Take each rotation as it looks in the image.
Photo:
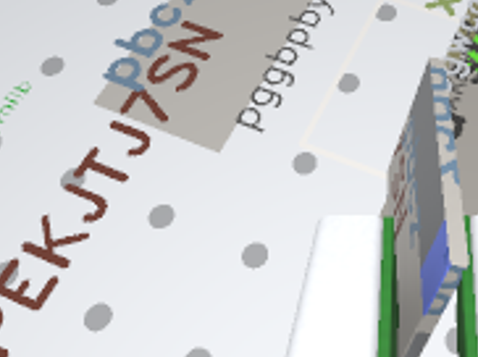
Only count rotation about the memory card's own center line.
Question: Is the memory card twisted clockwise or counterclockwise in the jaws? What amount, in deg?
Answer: clockwise, 16°

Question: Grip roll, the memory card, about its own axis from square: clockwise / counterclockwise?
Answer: clockwise
